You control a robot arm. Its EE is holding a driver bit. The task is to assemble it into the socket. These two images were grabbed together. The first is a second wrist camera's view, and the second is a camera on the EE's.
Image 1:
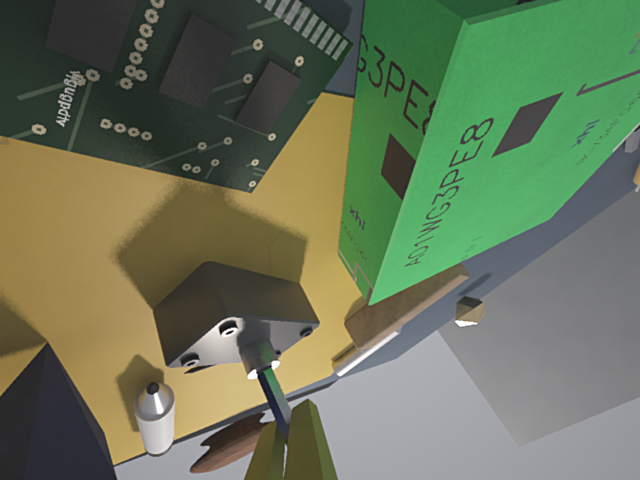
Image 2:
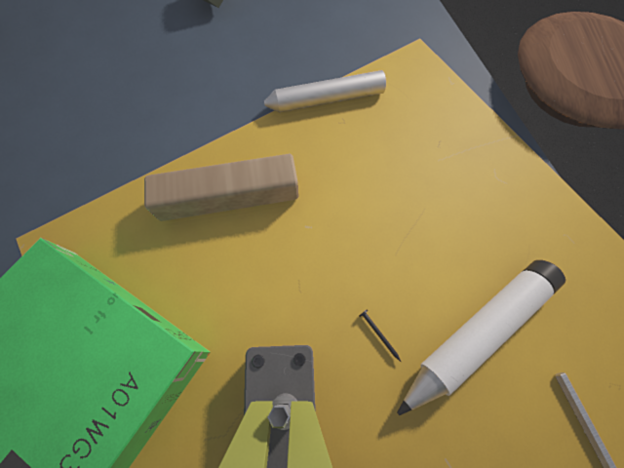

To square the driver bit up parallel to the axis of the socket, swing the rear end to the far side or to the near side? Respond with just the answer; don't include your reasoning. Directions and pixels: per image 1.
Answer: near side
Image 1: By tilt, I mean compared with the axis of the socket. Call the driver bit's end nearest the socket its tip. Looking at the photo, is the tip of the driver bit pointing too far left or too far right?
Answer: It's pointing too far left.
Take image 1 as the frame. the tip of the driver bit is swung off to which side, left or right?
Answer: left
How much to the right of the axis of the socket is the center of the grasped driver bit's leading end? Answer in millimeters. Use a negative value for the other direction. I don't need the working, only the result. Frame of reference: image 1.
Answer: -0.1
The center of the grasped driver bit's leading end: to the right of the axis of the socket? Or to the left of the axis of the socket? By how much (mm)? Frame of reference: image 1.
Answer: left, 0.1 mm
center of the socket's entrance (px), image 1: [264, 369]
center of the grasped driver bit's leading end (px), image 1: [264, 371]
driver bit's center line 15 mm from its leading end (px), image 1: [284, 417]
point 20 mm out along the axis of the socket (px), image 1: [288, 433]
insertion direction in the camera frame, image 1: [-0.44, -0.75, 0.49]
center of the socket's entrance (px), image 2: [283, 412]
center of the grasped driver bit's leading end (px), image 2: [283, 413]
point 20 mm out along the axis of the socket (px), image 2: [279, 422]
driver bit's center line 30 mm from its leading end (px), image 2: [278, 416]
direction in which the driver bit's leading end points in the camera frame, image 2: [-0.02, 0.44, 0.90]
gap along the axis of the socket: 0.4 mm
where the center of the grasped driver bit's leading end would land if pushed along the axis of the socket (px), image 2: [283, 412]
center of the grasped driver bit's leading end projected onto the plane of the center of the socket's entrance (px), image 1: [263, 369]
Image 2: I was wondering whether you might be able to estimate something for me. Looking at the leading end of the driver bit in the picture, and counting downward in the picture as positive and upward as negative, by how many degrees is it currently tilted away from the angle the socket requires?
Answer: +6°
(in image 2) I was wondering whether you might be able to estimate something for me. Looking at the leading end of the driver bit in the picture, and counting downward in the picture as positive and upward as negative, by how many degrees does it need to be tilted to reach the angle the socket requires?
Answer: -6°
